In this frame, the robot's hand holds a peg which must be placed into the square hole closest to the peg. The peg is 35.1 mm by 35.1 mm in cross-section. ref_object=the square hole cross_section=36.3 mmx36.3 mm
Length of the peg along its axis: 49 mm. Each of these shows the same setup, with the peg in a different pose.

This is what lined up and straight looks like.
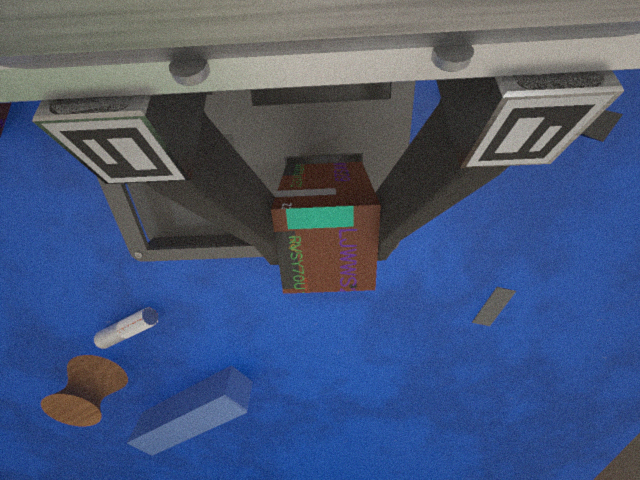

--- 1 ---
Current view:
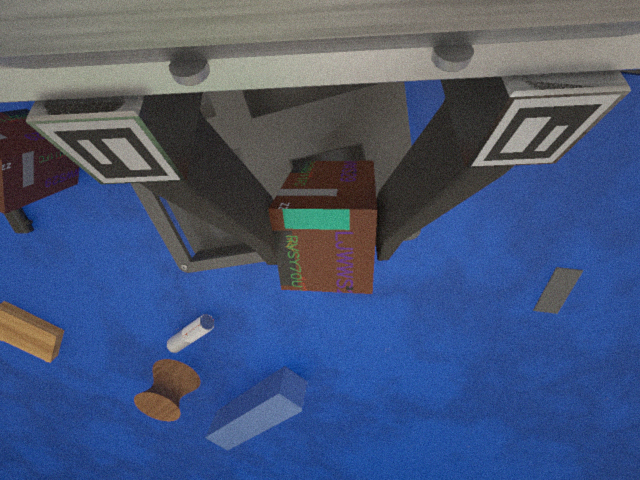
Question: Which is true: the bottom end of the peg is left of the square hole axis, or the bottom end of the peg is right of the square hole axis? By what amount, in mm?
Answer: 2.2 mm right

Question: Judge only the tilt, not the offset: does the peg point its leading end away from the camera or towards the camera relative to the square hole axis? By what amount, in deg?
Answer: 2° towards

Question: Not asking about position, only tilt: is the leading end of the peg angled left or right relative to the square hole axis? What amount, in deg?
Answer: 1° left

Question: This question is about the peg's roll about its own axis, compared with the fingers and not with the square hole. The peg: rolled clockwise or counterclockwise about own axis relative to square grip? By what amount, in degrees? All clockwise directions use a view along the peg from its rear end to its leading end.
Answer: 0°

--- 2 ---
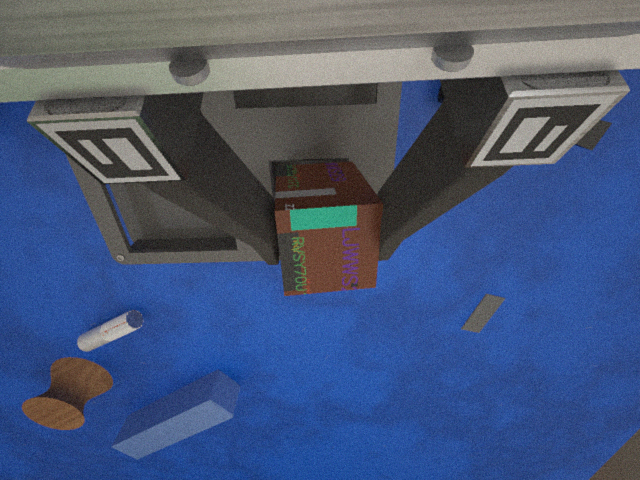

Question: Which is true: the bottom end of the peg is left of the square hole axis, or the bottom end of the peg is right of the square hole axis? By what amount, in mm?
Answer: 3.0 mm right

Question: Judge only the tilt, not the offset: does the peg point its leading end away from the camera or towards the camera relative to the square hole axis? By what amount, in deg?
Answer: 0°

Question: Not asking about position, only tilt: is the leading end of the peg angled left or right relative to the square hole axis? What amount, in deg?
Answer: 6° left

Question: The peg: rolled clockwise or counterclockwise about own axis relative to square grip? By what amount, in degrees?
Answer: 1° clockwise

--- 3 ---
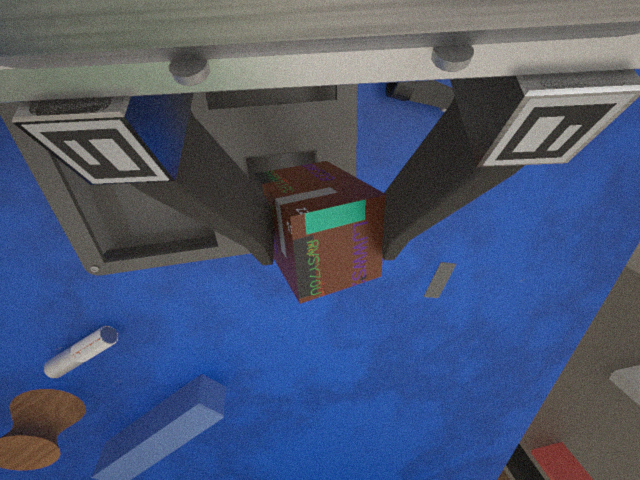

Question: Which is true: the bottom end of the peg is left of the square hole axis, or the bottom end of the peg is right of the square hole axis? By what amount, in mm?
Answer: 2.9 mm right

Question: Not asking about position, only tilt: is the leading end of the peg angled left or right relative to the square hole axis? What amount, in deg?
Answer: 13° left

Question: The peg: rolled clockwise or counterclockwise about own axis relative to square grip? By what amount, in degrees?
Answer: 0°

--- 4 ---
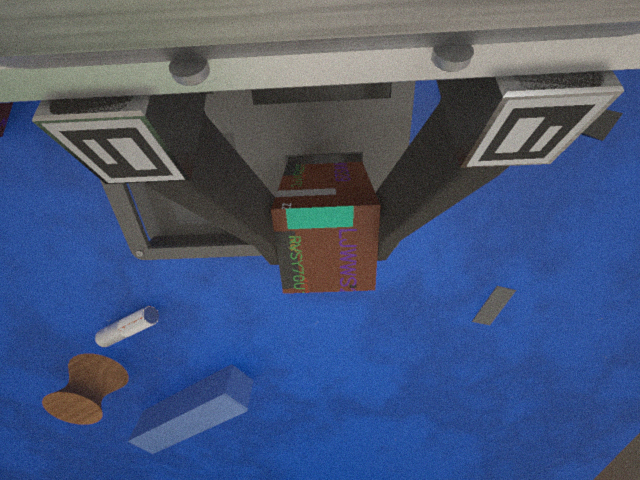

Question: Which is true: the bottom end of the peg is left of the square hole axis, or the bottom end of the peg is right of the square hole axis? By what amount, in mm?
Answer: 0.0 mm

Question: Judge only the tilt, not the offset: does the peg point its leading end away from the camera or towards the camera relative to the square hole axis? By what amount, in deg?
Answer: 0°

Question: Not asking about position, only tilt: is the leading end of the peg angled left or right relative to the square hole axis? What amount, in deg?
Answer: 0°

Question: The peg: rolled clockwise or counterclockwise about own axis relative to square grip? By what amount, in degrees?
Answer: 0°

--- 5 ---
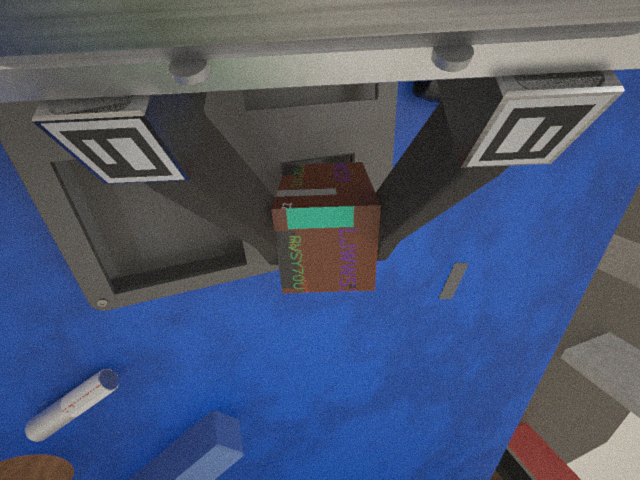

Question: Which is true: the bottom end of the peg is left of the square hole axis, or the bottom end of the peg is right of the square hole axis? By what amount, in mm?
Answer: 0.1 mm left

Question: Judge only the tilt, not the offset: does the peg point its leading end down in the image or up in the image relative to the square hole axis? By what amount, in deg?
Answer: 2° up

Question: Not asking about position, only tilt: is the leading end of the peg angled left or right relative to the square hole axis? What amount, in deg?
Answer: 20° right

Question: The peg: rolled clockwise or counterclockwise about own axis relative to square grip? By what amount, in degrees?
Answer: 1° clockwise

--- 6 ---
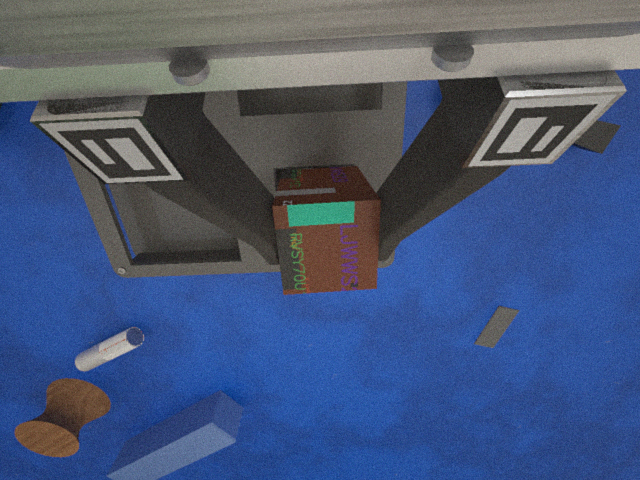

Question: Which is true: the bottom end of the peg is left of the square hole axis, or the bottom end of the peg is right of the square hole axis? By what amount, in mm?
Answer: 2.9 mm right

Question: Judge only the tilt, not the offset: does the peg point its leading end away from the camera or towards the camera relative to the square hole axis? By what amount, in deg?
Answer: 0°

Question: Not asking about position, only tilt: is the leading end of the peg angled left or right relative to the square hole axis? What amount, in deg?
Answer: 3° left

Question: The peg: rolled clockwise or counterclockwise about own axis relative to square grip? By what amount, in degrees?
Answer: 0°

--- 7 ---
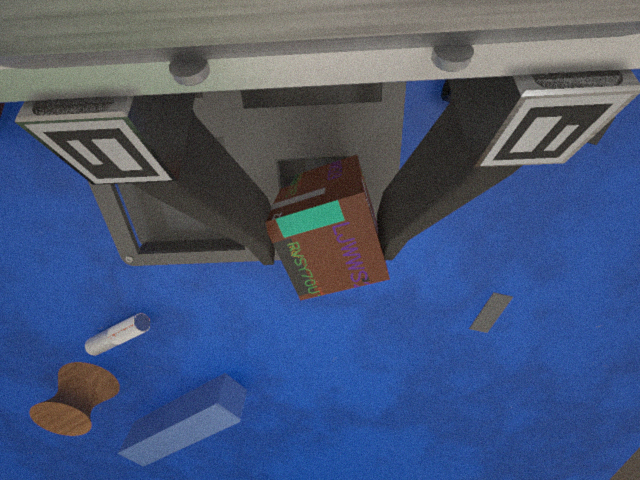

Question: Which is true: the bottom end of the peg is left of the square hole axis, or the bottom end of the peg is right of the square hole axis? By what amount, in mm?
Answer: 7.8 mm right

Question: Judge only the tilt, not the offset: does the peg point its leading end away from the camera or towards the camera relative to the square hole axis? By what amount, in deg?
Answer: 0°

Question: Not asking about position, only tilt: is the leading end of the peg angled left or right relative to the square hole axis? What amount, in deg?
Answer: 4° right

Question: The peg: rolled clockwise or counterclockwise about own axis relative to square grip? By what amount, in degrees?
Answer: 17° counterclockwise
